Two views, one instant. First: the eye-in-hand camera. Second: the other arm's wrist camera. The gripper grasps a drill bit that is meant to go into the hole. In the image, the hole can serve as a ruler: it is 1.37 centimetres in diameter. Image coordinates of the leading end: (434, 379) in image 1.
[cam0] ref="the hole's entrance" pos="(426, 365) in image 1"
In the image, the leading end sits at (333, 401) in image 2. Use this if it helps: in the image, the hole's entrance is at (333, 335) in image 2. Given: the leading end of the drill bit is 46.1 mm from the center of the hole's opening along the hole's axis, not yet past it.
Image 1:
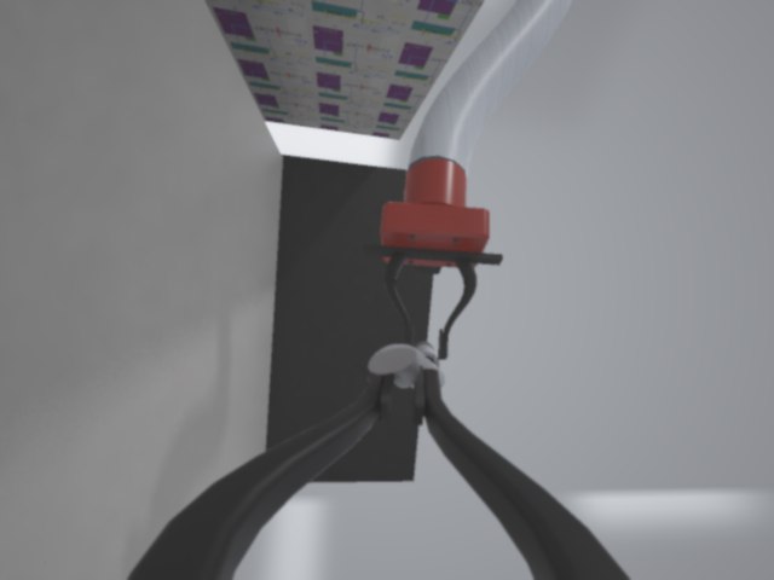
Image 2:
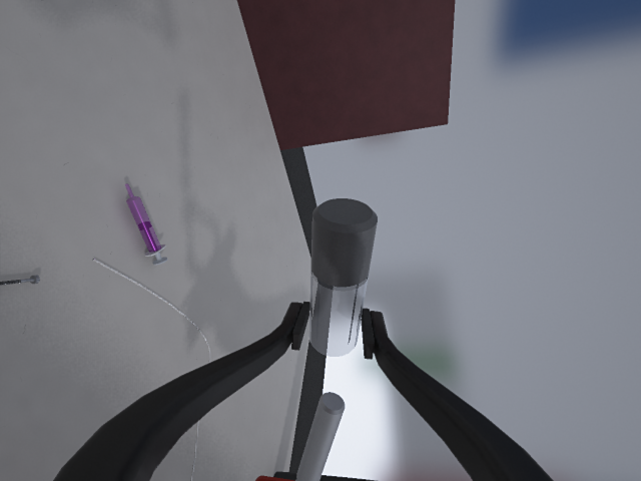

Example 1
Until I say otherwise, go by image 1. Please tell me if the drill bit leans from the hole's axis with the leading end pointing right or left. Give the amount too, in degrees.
Right, 8 degrees

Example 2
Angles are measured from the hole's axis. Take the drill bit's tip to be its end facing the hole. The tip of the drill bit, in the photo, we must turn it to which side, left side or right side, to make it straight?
left

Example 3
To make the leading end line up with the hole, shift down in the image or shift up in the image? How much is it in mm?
Down, 1.1 mm

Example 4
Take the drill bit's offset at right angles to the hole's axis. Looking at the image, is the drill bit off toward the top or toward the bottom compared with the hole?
It's off toward the top of the image.

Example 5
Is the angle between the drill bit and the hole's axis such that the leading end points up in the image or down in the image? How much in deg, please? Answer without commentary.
Down, 15 degrees

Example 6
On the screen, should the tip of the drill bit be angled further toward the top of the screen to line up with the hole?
Yes
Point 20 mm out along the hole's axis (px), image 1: (427, 371)
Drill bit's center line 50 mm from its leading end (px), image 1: (425, 375)
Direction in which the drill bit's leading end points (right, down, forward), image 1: [0.20, 0.27, 0.94]
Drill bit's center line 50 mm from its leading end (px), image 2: (310, 469)
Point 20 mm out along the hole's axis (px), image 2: (330, 365)
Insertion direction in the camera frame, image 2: [0.04, -0.83, -0.56]
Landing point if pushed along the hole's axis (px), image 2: (340, 339)
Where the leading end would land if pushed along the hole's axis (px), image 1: (430, 363)
